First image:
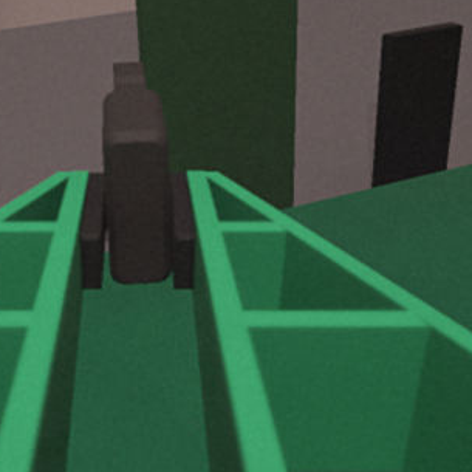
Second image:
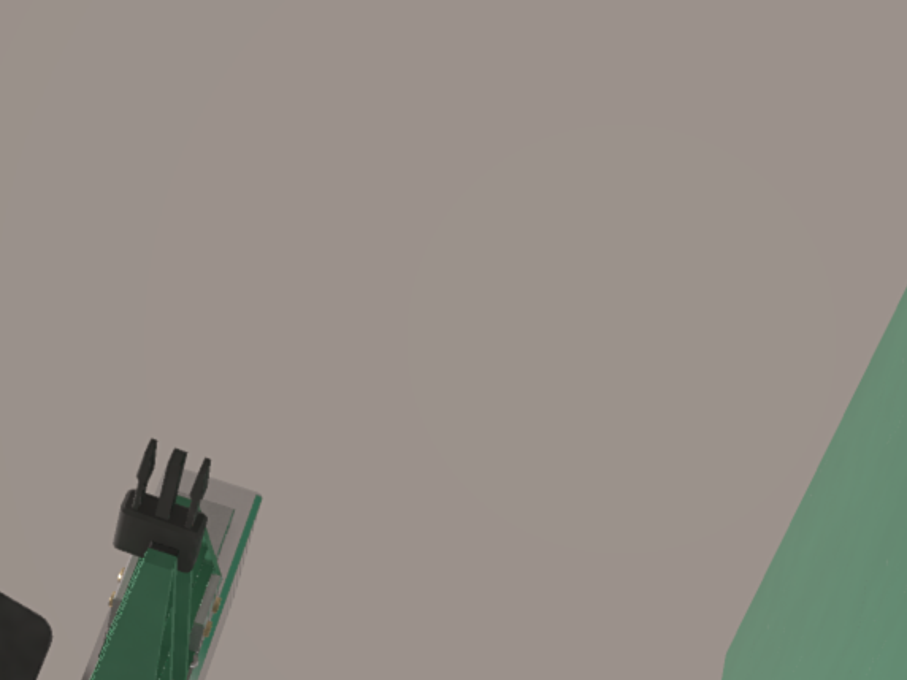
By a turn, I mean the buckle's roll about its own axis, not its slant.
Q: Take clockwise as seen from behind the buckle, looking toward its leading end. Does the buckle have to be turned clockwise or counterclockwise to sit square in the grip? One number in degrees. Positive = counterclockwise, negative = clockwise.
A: -2.2
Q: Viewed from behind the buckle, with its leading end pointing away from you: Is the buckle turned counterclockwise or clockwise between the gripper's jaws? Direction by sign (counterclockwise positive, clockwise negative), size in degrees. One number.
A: 2.2
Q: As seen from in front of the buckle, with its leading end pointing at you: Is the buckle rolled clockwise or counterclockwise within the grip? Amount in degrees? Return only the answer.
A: clockwise, 2.2°
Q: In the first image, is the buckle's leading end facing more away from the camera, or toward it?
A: away
